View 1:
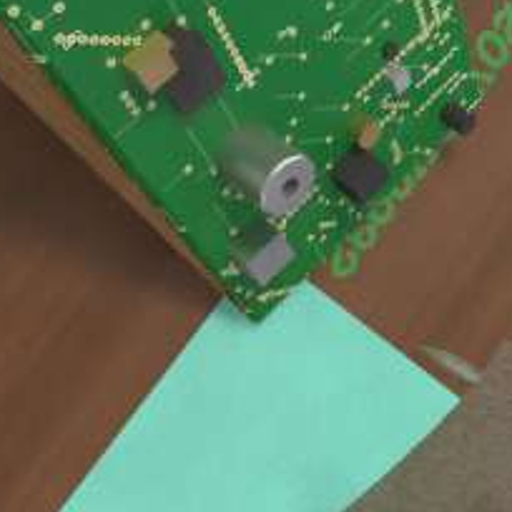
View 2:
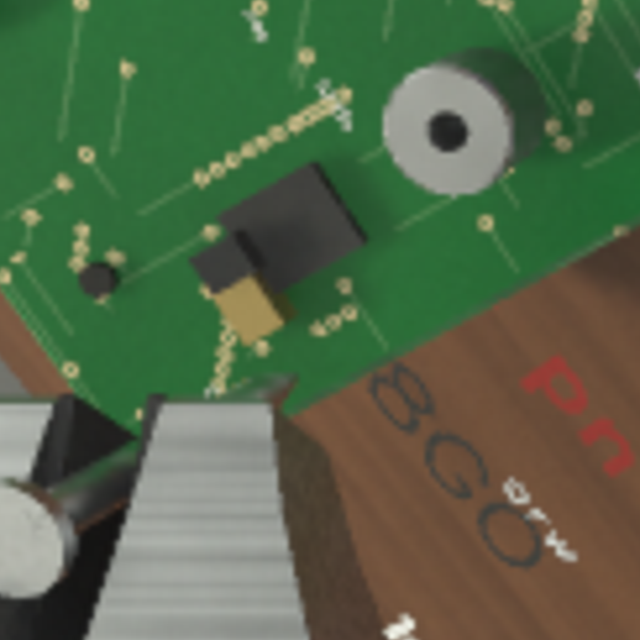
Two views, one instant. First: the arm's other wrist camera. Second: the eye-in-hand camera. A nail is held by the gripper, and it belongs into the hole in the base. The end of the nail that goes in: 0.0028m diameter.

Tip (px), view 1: (420, 346)
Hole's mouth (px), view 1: (290, 187)
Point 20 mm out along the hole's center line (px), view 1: (387, 258)
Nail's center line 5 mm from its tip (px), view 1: (449, 364)
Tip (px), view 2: (296, 376)
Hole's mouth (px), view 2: (447, 131)
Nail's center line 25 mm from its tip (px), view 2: (47, 518)
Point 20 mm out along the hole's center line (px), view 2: (361, 184)
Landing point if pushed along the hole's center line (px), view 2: (458, 246)
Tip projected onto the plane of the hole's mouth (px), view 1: (239, 209)
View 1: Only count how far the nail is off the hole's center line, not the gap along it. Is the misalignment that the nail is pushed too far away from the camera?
No
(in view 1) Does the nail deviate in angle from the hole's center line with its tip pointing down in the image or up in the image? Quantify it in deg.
Down, 6°
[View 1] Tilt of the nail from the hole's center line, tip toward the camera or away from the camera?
Away
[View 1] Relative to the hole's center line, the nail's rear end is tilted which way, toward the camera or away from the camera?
Toward
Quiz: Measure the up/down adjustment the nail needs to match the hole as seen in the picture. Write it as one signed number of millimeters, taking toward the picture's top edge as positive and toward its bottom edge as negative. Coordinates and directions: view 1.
+7 mm
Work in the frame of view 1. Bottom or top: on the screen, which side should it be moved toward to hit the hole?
top
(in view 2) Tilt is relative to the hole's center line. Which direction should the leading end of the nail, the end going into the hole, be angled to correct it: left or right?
left
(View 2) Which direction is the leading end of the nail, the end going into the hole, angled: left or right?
right
